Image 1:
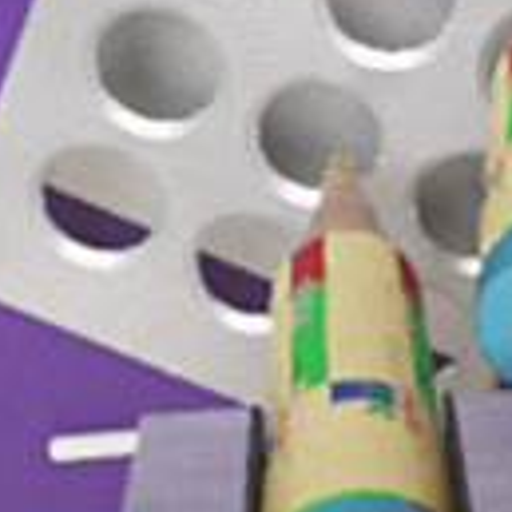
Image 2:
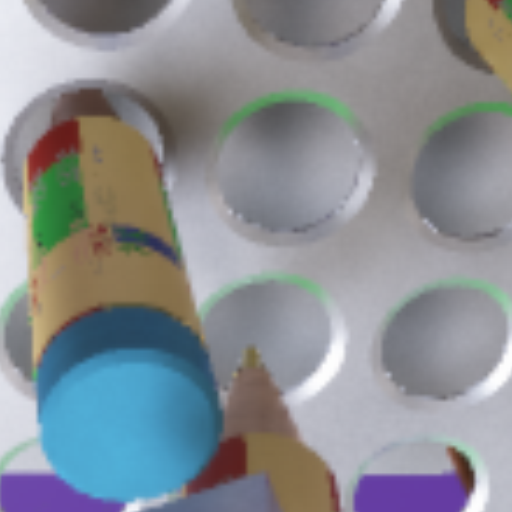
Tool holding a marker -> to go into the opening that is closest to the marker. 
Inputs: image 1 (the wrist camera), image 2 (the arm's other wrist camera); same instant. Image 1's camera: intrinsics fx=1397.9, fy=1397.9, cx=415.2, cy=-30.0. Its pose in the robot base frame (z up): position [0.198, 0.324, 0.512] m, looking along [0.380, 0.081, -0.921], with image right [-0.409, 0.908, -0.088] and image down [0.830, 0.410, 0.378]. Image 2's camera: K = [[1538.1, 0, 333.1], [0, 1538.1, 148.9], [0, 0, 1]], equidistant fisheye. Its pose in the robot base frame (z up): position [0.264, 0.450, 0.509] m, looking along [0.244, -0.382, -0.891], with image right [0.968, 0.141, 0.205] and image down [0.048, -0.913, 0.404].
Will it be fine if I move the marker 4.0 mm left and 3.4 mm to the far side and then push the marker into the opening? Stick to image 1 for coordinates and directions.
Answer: No. Swing the marker's back end 7.4° left and 7.6° to the far side, pivoting on its leading end. Then make that move, and guide it straight in.
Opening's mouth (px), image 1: x=317, y=141
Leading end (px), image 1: x=340, y=156
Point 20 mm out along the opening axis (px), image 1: x=296, y=209
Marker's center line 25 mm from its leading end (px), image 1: x=344, y=234
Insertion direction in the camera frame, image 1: [0.09, -0.38, 0.92]
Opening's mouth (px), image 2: x=266, y=344
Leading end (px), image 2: x=251, y=352
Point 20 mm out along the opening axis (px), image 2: x=291, y=421
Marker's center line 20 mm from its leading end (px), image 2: x=254, y=418
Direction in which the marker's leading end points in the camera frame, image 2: [-0.07, -0.29, 0.95]
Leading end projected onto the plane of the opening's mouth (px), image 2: x=242, y=323
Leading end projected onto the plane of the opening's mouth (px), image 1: x=347, y=130
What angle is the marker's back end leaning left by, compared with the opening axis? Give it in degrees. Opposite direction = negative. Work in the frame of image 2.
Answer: 5.7
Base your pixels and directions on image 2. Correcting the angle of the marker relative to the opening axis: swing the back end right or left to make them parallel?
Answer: Right
